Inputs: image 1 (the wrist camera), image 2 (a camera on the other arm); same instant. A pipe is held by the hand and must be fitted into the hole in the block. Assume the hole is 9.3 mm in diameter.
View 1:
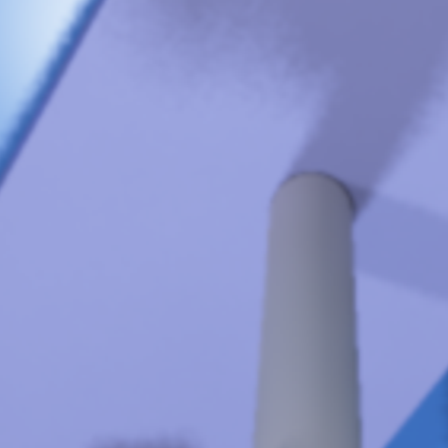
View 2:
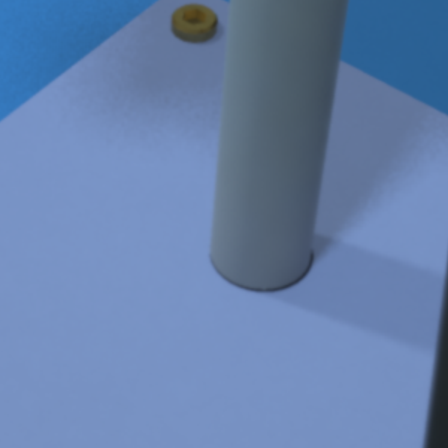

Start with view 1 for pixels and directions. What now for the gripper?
It's lined up and straight, so slide it straight in.
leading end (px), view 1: (310, 214)
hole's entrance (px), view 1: (311, 213)
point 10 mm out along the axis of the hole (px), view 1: (310, 250)
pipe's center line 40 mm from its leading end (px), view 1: (308, 387)
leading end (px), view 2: (260, 252)
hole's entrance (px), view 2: (261, 253)
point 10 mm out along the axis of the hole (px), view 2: (270, 171)
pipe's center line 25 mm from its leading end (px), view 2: (285, 27)
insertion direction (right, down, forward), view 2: [-0.02, 0.64, 0.77]
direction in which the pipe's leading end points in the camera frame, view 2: [-0.03, 0.64, 0.77]
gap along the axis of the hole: 0.2 mm
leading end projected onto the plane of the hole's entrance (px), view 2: (260, 253)
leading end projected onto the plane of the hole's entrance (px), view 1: (310, 213)
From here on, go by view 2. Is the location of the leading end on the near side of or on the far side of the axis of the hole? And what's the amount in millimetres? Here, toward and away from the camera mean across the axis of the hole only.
0.0 mm
